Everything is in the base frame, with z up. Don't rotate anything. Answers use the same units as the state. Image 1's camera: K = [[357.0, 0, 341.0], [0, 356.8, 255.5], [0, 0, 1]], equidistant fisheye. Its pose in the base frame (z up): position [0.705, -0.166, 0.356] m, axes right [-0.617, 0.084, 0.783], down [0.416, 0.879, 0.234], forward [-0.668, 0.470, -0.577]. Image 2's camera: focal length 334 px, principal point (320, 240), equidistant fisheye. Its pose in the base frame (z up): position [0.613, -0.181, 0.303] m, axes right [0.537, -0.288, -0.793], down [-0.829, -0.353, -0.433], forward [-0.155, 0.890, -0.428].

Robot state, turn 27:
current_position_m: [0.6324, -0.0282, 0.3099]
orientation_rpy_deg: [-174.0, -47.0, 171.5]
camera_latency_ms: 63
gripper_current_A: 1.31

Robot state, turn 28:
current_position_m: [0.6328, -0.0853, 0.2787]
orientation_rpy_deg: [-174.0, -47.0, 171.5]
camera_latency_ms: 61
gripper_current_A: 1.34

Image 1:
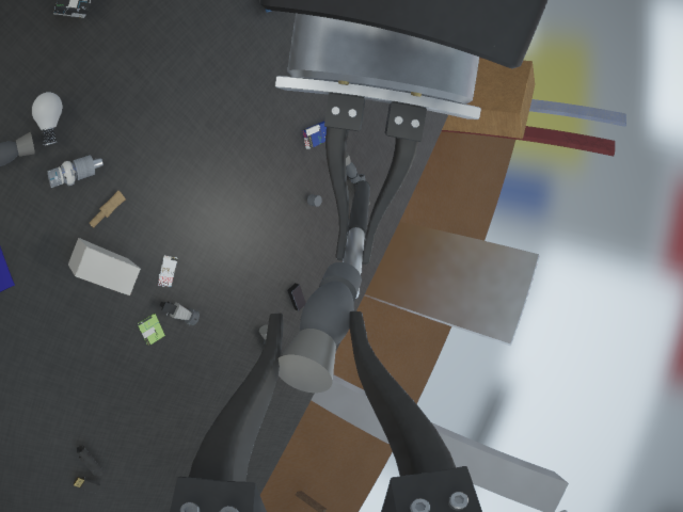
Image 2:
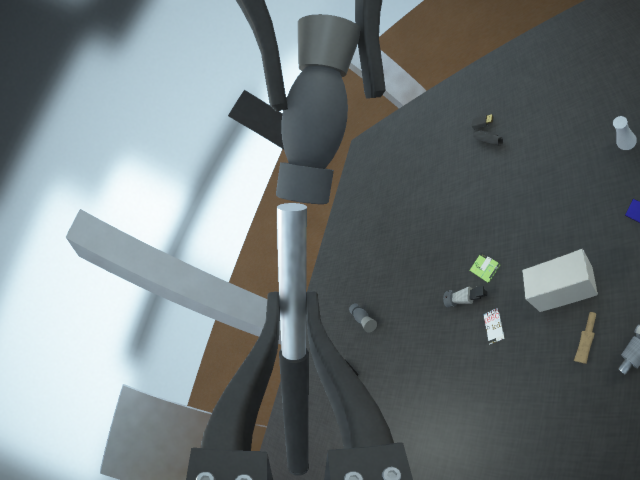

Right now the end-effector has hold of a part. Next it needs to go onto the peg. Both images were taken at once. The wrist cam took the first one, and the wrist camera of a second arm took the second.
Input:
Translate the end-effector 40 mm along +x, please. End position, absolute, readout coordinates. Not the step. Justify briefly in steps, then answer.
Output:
Now at [0.6328, -0.0853, 0.2787]
Move by [0.0400, 0.0000, 0.0000]
x: 0.6328 + 0.0400 = 0.6728
y: -0.0853 + 0.0000 = -0.0853
z: 0.2787 + 0.0000 = 0.2787
Answer: [0.6728, -0.0853, 0.2787]
